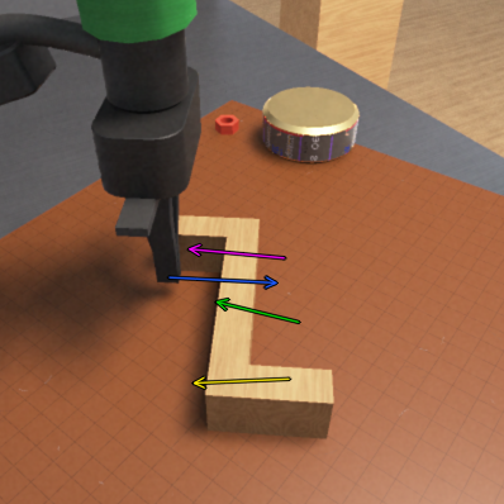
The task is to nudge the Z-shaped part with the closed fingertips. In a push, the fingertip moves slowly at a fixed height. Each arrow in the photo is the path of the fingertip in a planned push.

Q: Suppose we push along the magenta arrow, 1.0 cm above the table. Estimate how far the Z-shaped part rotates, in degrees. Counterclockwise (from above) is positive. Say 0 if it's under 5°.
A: 28
